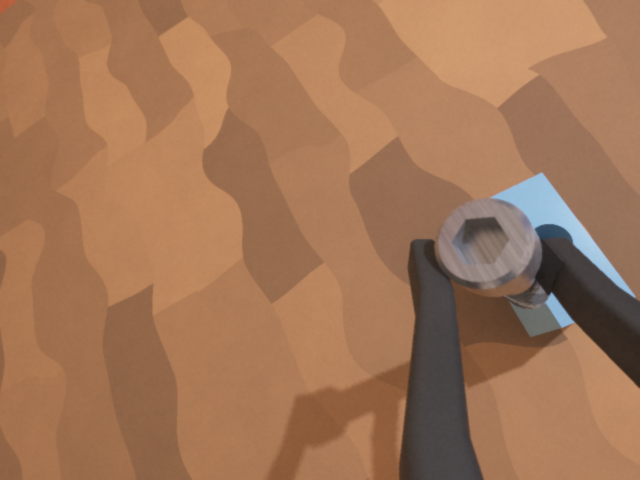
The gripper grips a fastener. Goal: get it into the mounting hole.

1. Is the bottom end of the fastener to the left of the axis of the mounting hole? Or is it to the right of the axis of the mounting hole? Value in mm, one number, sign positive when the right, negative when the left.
-17
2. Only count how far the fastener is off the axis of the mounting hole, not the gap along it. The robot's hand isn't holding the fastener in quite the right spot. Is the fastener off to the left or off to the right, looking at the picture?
It's off to the left.
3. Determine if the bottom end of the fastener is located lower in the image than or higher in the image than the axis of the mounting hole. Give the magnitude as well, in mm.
27 mm lower
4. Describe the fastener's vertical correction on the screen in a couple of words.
Move it up
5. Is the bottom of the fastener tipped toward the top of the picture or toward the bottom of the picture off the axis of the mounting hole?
down
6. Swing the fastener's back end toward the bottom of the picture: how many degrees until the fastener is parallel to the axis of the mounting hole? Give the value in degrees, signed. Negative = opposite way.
1.9
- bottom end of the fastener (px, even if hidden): (528,289)
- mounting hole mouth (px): (550,242)
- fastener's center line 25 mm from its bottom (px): (518,279)
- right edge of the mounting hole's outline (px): (572,240)
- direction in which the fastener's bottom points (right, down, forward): [0.59, 0.28, 0.76]
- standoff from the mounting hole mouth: 14 mm
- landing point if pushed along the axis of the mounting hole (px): (523,294)
